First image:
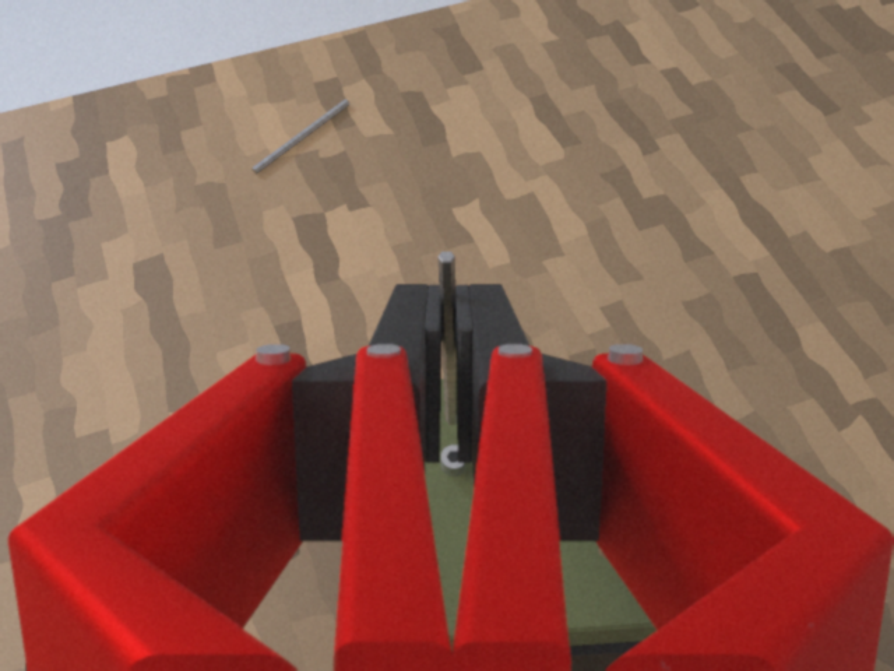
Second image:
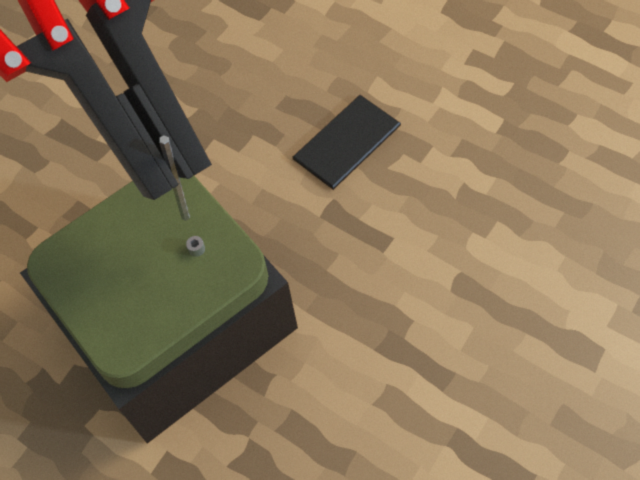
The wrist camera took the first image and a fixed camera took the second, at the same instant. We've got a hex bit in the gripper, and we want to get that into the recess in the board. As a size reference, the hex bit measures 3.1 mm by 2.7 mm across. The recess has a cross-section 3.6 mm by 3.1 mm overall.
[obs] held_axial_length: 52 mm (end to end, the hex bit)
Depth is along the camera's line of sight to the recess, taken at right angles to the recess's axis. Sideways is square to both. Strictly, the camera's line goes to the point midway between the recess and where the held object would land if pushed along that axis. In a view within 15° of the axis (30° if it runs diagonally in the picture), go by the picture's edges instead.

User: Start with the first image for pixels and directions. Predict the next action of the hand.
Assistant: Swing the hex bit's back end 5 degrees closer to the camera, pivoting on its bottom. Twist it 4 degrees counterclockwise, as seen from its back end. Then guide it straight in.
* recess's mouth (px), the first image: (453, 456)
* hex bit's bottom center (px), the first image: (452, 420)
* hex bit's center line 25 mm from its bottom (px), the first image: (449, 350)
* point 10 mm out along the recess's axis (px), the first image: (454, 437)
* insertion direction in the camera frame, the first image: [0.00, 0.56, 0.83]
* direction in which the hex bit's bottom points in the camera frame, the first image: [0.02, 0.63, 0.78]
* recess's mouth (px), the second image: (194, 243)
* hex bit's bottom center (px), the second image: (185, 217)
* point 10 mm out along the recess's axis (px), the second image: (189, 230)
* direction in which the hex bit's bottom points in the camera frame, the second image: [-0.01, 0.42, 0.91]
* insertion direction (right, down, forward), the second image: [0.06, 0.47, 0.88]
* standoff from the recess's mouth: 18.6 mm
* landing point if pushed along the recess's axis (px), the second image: (195, 242)
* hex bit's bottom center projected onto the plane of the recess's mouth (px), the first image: (451, 457)
